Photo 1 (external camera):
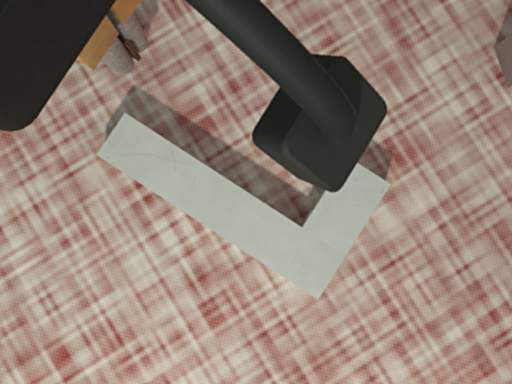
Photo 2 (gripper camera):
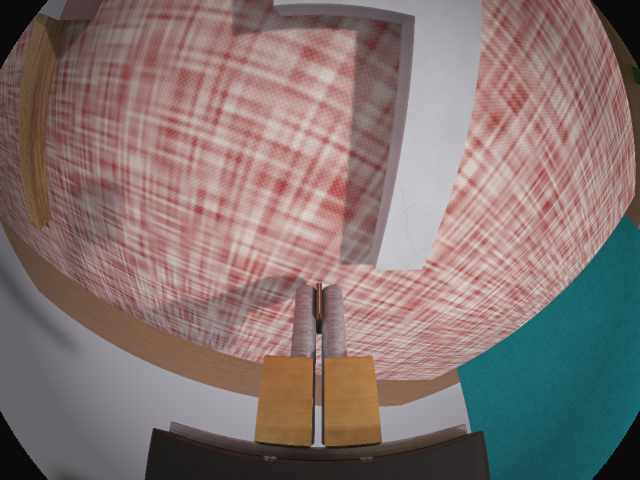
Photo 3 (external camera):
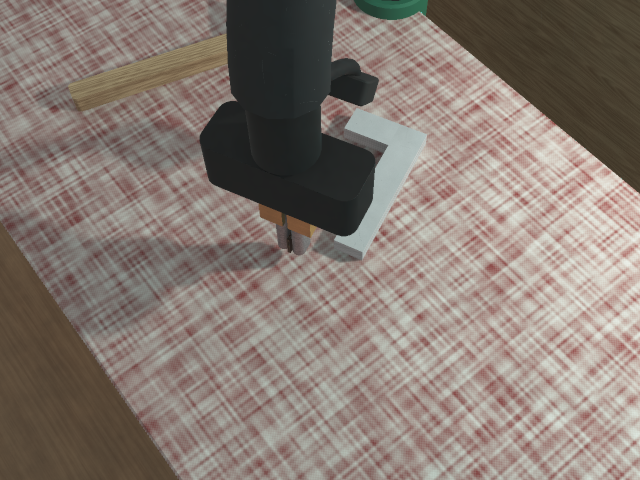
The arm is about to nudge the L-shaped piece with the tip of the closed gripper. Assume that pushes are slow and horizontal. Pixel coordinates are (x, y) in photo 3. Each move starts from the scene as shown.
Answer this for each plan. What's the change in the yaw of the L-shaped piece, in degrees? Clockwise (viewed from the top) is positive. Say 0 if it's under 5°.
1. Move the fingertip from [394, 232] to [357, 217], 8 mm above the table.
20
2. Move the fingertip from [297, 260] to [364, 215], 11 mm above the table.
-13
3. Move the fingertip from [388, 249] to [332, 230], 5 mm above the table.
26
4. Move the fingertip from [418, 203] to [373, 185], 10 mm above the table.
18
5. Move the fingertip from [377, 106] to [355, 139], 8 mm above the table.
-15
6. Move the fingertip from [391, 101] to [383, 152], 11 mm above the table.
0
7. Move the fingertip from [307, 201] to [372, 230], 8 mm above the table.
-22
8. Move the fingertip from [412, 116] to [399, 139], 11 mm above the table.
0
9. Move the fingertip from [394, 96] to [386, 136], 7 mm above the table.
0
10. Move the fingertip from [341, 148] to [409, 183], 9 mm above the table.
23
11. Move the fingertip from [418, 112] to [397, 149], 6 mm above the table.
0
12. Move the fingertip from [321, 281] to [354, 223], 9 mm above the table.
0
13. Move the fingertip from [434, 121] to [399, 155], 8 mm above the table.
0
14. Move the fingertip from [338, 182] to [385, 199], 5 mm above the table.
-24
